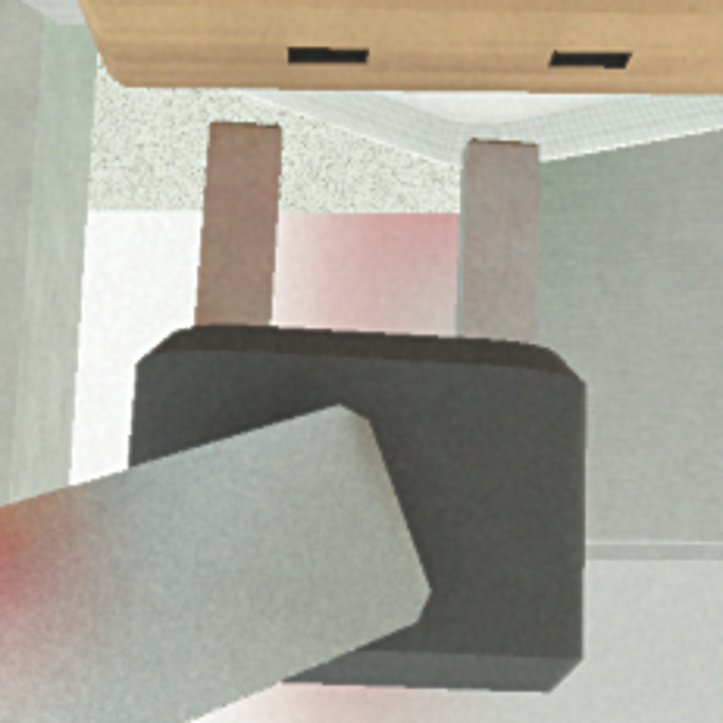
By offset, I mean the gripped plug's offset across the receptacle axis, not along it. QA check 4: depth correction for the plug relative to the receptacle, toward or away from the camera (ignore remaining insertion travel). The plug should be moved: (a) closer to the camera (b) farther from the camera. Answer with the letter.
a
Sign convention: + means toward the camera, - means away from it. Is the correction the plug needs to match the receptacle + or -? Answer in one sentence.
The correction is +.
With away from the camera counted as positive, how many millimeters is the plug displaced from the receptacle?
6.0 mm
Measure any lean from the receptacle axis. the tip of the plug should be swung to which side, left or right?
left
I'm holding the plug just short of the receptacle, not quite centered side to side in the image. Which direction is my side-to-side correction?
Rightward.
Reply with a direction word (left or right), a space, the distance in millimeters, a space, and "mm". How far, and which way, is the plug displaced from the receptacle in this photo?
left 7.2 mm
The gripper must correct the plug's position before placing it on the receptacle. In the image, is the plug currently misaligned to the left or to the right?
To the left
